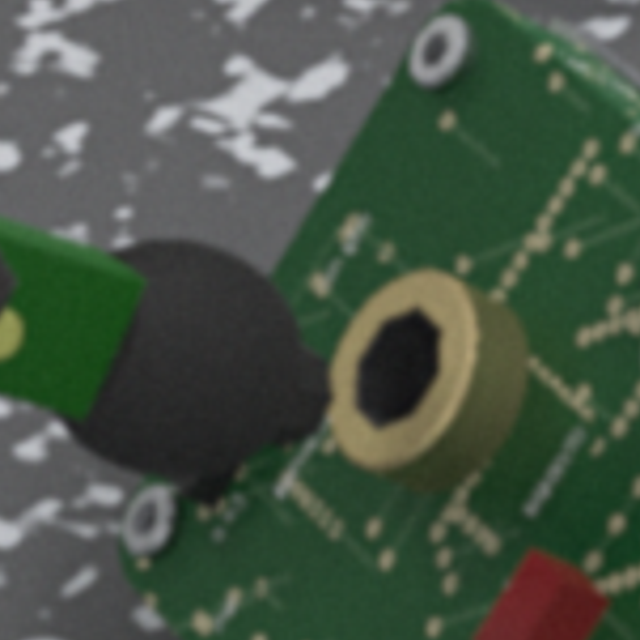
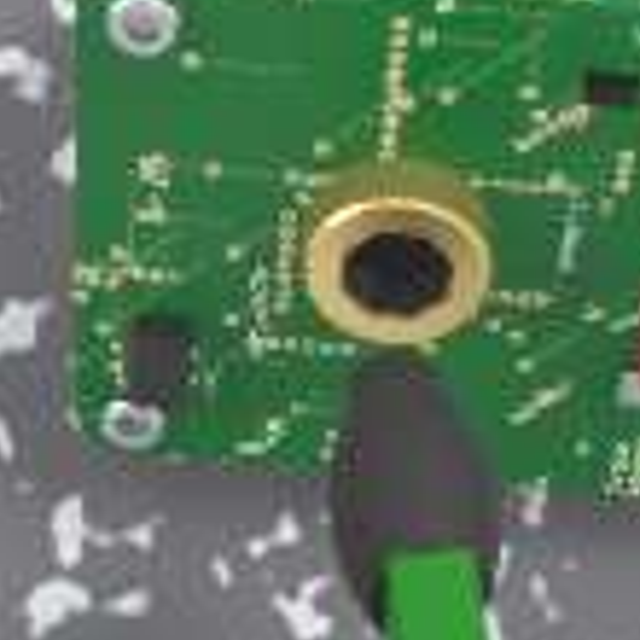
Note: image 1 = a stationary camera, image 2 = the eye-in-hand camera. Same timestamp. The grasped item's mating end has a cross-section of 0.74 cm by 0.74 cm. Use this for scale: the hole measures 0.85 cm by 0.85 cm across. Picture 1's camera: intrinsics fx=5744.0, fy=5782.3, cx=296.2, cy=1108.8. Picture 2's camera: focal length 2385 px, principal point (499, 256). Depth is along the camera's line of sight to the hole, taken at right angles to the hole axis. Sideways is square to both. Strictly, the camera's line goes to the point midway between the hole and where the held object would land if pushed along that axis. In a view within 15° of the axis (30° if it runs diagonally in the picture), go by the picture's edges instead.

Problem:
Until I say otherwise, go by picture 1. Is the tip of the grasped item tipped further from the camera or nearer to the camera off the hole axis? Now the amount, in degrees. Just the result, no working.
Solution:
9° further

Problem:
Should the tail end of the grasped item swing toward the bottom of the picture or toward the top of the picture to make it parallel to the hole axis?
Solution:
up
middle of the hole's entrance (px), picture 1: (397, 368)
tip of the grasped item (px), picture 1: (297, 397)
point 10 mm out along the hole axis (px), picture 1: (303, 323)
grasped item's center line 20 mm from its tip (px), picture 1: (115, 341)
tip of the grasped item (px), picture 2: (391, 379)
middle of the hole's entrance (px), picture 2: (396, 276)
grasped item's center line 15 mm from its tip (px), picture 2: (416, 520)
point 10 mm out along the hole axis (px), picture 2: (392, 357)
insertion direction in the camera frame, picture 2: [0.00, -0.64, 0.77]
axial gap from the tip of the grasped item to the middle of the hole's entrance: 7.0 mm
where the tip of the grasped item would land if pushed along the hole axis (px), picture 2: (394, 323)
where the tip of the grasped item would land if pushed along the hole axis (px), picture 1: (363, 427)

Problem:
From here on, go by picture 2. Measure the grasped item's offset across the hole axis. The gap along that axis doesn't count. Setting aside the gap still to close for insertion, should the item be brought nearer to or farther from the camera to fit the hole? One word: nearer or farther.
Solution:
nearer

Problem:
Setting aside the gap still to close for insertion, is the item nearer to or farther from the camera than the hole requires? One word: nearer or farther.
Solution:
farther
